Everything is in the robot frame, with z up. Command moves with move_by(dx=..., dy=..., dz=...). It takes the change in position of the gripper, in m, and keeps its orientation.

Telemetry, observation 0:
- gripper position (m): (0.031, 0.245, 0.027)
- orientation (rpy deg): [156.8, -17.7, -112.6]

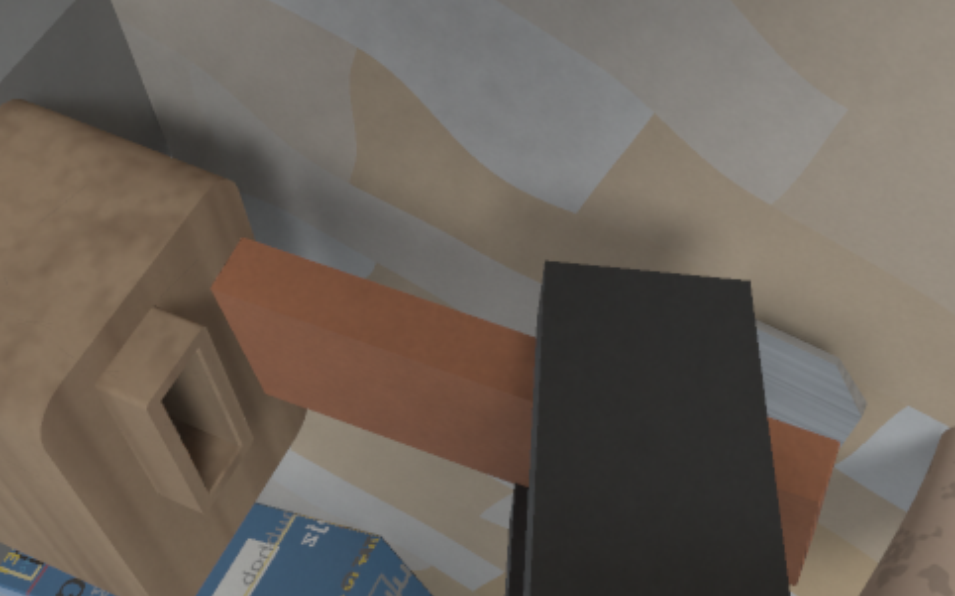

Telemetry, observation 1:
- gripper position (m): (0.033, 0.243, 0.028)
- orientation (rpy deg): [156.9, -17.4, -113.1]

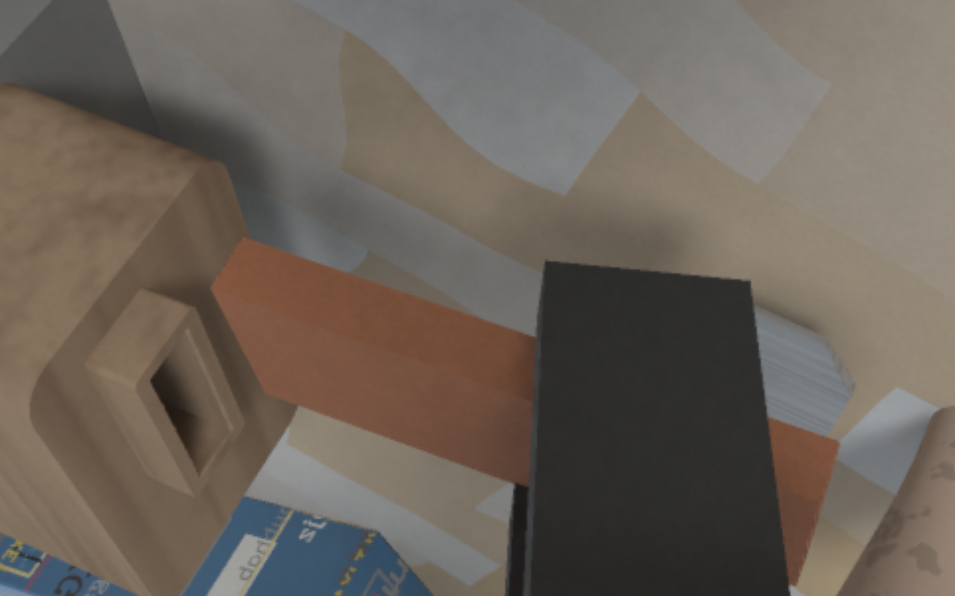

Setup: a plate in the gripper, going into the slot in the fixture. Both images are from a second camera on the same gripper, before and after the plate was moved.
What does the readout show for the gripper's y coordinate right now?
0.243 m

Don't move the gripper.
move_by(dx=0.000, dy=0.000, dz=0.000)

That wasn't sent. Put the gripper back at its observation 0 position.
move_by(dx=-0.002, dy=0.002, dz=-0.001)
